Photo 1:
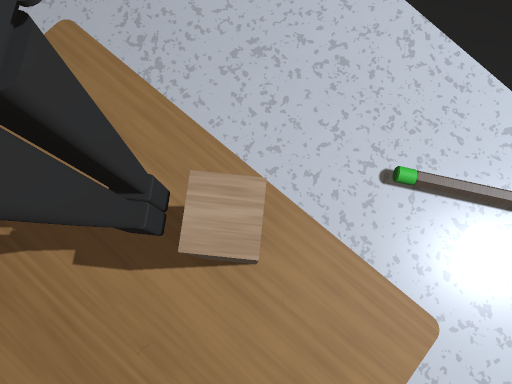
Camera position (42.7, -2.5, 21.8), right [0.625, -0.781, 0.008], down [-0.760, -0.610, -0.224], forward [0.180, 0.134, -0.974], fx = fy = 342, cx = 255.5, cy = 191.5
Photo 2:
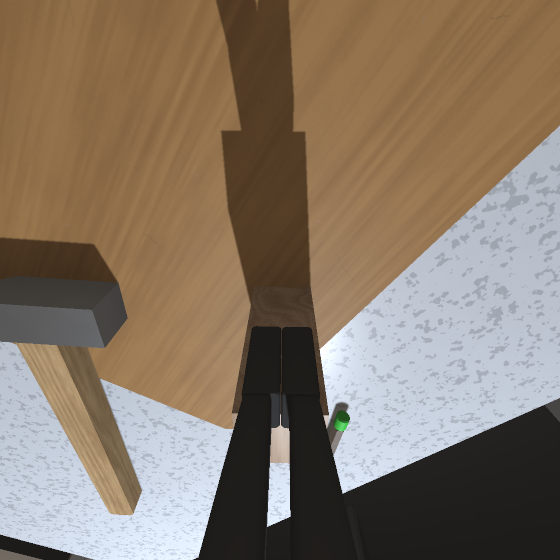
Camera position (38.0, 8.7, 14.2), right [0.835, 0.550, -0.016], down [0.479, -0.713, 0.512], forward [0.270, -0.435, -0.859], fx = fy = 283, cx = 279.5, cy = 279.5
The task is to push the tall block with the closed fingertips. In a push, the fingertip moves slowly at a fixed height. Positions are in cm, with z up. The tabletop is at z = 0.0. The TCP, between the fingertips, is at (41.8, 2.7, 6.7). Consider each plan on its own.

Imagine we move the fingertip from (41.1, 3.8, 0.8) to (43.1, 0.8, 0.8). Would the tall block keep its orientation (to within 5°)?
Yes.

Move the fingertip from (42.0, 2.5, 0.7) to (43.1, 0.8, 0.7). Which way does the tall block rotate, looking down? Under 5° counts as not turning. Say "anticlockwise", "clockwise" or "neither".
neither

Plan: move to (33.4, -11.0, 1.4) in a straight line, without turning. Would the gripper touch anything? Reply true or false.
true

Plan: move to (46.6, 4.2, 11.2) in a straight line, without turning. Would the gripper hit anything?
No

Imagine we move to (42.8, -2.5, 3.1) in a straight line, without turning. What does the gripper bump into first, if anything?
The tall block
